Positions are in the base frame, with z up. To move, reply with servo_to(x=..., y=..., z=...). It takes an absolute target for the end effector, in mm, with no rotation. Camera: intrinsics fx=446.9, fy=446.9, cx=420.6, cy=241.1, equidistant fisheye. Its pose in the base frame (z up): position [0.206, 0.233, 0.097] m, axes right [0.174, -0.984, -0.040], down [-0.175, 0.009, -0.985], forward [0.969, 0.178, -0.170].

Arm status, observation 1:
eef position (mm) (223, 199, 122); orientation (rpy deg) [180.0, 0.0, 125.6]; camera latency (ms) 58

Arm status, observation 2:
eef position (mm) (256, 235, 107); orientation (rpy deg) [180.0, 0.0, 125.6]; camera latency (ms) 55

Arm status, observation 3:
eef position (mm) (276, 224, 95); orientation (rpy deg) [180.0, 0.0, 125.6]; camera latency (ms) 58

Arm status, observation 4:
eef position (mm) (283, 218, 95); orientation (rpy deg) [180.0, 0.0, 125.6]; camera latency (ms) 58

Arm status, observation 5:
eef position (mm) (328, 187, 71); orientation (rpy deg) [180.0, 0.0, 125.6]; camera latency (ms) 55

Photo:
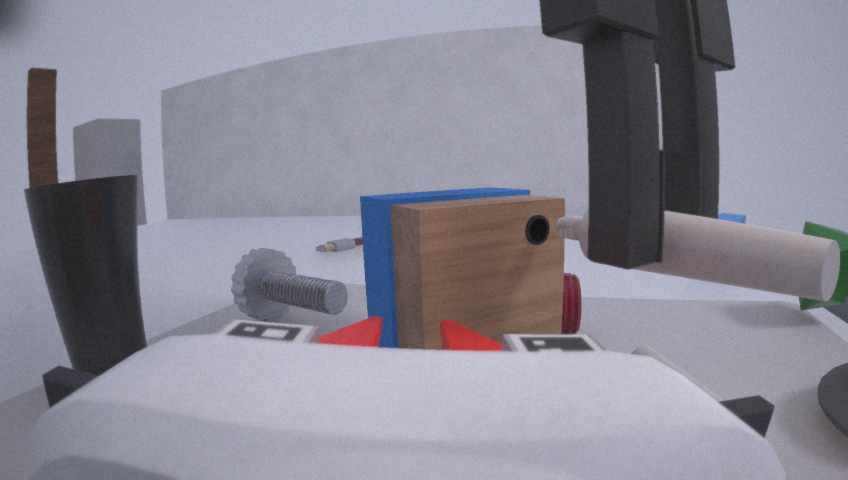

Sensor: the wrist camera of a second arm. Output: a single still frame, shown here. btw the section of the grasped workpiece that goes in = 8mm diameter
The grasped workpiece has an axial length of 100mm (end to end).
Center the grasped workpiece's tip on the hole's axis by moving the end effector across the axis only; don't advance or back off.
servo_to(x=326, y=190, z=69)
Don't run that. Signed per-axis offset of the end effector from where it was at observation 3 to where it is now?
(52, -37, -24)
